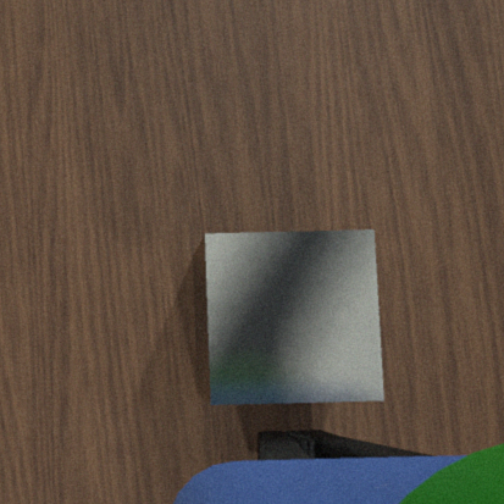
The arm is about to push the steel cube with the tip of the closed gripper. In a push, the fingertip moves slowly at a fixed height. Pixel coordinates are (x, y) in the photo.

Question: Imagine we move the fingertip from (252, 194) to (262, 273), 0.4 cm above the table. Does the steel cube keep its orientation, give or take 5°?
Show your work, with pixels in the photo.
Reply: In the photo, it goes mostly down.
The center of mass is at (276, 319). Projected to the push's height, it's at (265, 322).
The push's line passes through the center of mass.
Pushing down, through the center of mass, slides it with almost no turn.
Answer: Yes
